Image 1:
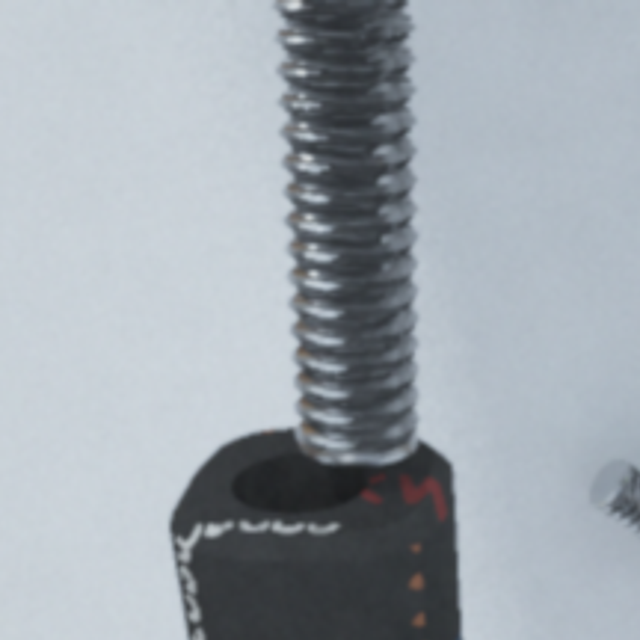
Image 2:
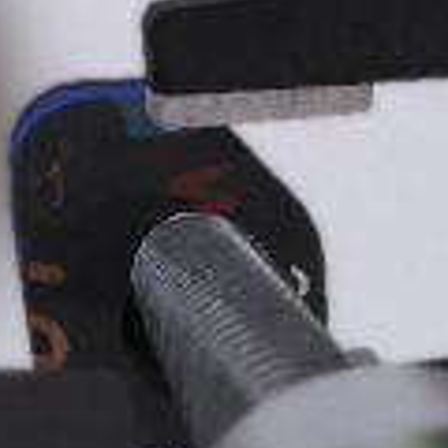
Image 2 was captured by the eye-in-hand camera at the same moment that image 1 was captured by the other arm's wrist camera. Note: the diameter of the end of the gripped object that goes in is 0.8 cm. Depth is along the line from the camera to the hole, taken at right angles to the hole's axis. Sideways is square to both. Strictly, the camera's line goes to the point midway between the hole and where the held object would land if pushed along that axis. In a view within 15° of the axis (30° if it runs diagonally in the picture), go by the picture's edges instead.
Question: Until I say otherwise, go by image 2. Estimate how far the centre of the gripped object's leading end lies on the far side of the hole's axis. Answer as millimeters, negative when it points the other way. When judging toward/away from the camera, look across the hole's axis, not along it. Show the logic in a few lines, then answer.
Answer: Image 2: tip at [197, 275], hole at [195, 329]
Image 1: tip at [358, 444], hole at [301, 481]
Let g be the gap along the axis, d the offset away from image 2's camera, and s the offset to the right in image 2
s ≈ 1.6 mm
In image 2 it looks -2.7 mm out along the axis: 0.31 g + 0.95 d - 0.02 s = -2.7
In image 1 it looks 2.1 mm out along the axis: 0.9 g - 0.08 d - 0.42 s = 2.1
Solving: g = 2.8 mm, d = -3.7 mm
Final answer: -3.7

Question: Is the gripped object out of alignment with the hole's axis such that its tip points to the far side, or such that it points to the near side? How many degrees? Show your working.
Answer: If it were straight, the gripped object would be seen about 16° from end-on
It's seen about 13° from end-on
Its back end leans 16 - 13 = 3° to the near side, so its tip points to the far side
Final answer: far side, 3 degrees
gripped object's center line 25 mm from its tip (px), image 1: [344, 24]
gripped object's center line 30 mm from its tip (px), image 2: [285, 425]
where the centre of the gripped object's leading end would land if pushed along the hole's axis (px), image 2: [191, 264]
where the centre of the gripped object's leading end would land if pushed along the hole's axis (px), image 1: [361, 482]

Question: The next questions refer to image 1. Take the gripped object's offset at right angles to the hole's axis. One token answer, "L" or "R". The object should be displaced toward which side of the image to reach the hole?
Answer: L

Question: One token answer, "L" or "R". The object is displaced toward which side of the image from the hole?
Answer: R
